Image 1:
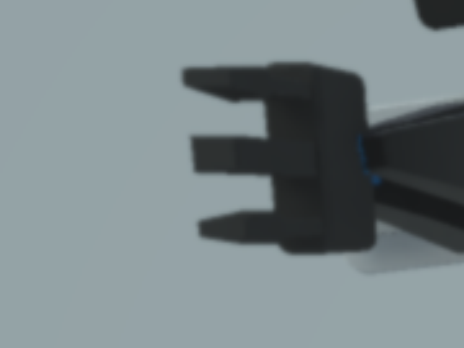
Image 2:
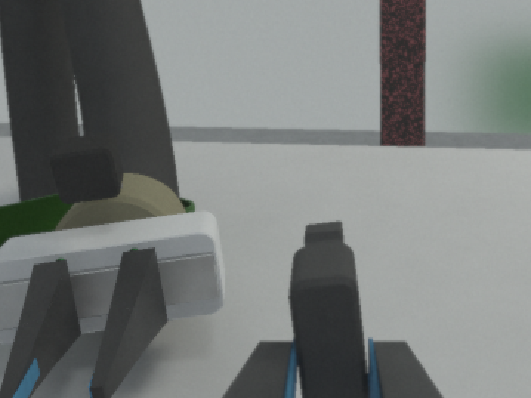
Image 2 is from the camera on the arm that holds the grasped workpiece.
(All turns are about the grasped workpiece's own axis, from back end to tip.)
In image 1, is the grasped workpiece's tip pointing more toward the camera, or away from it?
Toward
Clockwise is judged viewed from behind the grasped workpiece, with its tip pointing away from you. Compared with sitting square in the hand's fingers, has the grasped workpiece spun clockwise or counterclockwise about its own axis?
Counterclockwise
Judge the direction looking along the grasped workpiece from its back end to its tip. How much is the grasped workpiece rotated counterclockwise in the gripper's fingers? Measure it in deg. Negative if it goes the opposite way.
6.3
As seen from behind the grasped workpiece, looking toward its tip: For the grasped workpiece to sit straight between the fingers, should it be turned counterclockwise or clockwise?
Clockwise
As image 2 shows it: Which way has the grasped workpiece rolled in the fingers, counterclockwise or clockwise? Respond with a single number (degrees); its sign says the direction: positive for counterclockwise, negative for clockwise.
6.3
